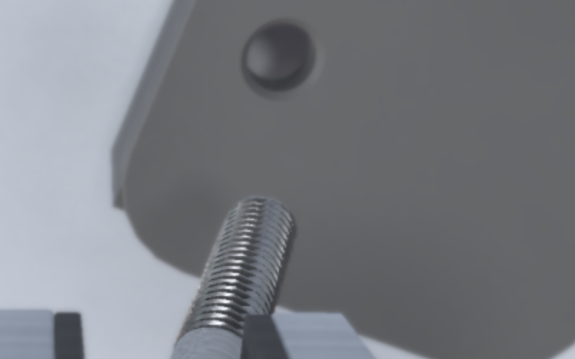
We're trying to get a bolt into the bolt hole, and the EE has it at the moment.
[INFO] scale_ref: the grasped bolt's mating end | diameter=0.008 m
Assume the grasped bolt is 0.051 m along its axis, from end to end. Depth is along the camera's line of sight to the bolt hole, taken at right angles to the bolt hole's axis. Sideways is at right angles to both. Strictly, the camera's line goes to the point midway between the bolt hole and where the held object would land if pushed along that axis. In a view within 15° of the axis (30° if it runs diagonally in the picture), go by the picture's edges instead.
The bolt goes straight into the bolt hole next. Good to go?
Not yet. Swing the bolt's tail end 16° right, pivoting on its tip. Move the bolt 9.3 mm right and 3.6 mm to the near side. Then push it straight in.

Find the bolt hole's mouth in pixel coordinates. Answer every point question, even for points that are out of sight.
[282, 60]

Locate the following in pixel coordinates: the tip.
[261, 226]

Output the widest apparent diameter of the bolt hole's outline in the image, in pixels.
72

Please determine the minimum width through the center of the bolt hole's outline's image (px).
65

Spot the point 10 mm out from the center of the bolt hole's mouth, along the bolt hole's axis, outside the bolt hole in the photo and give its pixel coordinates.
[293, 82]

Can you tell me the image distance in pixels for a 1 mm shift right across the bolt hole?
7.8

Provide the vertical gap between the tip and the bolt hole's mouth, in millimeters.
39.6

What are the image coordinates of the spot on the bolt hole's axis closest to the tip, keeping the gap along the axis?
[332, 164]

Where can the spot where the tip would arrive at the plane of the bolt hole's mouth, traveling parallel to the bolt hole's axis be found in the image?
[227, 112]

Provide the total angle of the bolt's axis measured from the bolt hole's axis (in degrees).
16
